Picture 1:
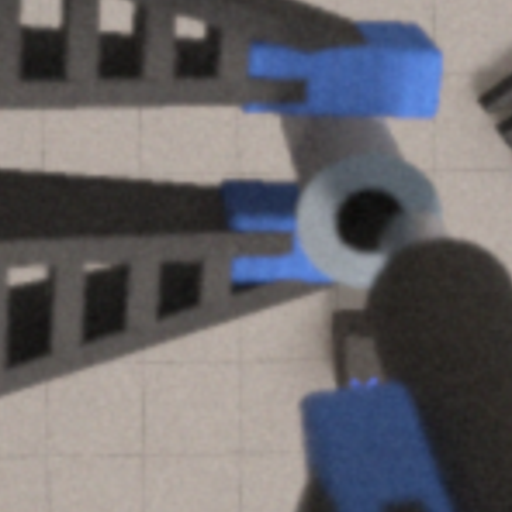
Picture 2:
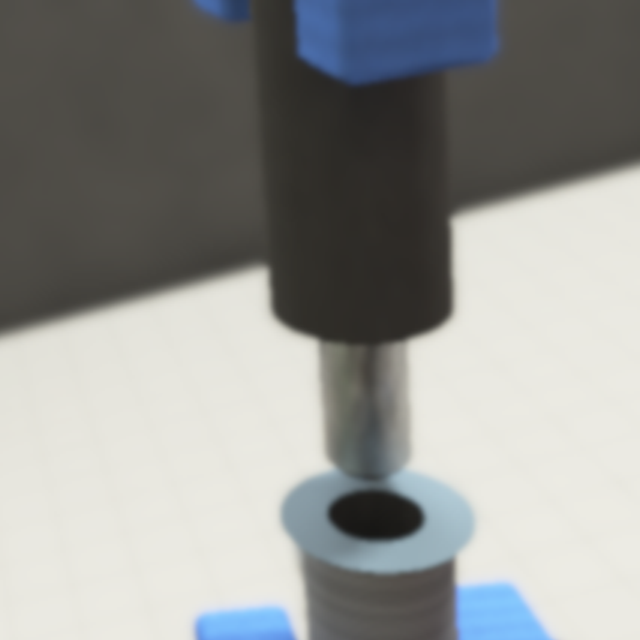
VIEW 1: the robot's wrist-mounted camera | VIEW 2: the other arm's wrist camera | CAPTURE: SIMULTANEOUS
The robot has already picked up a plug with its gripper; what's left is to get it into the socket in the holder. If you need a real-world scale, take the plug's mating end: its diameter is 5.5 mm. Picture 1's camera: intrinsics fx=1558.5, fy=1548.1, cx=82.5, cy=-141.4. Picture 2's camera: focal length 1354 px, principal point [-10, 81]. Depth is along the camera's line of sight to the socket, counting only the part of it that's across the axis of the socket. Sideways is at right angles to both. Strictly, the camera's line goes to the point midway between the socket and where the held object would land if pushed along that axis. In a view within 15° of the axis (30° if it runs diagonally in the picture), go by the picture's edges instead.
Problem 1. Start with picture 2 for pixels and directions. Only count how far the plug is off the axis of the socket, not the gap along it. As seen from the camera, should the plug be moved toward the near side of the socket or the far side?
near
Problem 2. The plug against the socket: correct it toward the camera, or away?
toward the camera
